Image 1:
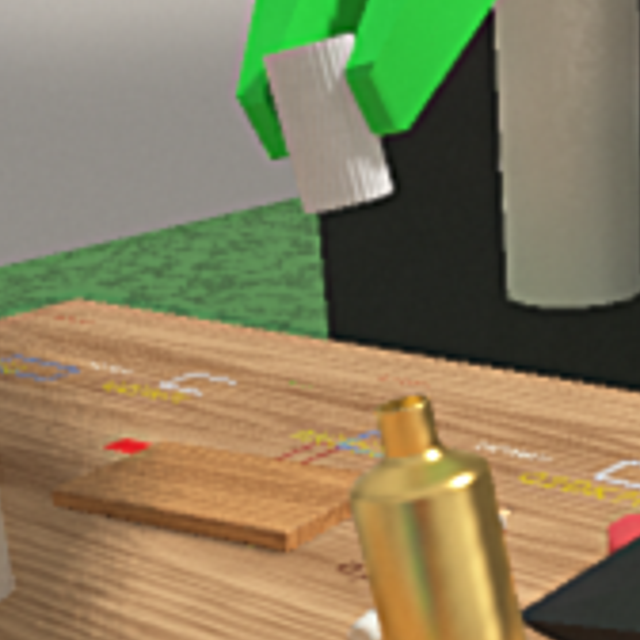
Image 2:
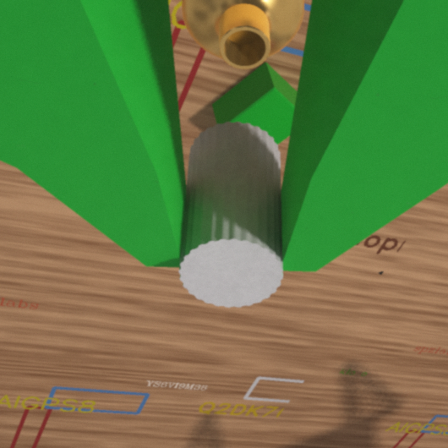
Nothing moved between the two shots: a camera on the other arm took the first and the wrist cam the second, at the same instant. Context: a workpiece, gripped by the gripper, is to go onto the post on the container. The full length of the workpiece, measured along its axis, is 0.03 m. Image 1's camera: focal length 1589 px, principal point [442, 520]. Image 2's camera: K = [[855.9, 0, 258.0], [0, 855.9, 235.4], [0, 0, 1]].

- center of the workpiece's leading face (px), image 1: [348, 201]
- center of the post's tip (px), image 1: [401, 403]
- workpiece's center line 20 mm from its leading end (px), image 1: [321, 98]
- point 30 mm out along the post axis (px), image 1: [368, 256]
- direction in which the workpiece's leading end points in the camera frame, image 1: [0.24, 0.93, 0.28]
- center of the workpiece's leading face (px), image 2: [234, 157]
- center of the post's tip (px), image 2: [244, 48]
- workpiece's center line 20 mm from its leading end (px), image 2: [232, 231]
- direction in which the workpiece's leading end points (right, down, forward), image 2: [0.00, -0.72, 0.69]
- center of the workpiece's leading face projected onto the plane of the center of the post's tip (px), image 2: [232, 38]
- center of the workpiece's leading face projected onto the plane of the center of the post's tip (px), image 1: [393, 401]
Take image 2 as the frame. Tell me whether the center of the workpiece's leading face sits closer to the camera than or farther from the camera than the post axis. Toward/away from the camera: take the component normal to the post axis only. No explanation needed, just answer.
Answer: closer
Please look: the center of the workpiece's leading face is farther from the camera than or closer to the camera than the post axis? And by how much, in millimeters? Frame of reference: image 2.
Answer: 2.7 mm closer
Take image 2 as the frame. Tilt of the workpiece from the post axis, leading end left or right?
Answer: right
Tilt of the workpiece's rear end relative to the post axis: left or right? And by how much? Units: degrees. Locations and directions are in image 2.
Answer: 2.0° left
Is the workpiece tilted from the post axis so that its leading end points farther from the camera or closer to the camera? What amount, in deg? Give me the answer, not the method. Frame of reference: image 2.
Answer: 0.0°
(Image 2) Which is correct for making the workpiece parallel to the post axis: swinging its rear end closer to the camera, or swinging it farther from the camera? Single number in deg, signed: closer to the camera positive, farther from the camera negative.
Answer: 0.0
